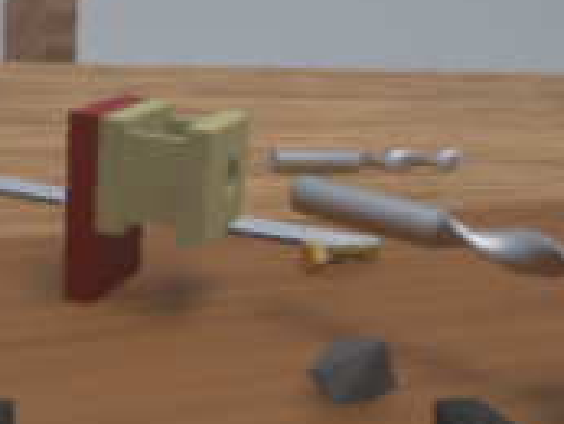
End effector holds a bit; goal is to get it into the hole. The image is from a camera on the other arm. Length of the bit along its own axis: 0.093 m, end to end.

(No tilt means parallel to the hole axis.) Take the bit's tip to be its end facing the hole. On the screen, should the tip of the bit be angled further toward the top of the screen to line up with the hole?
No
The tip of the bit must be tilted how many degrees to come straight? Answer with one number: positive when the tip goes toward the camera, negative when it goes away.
+18°
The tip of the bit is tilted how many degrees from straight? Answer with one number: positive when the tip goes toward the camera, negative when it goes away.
-18°
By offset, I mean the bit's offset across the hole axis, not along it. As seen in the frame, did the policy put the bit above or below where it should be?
Below
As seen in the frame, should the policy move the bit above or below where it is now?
Above
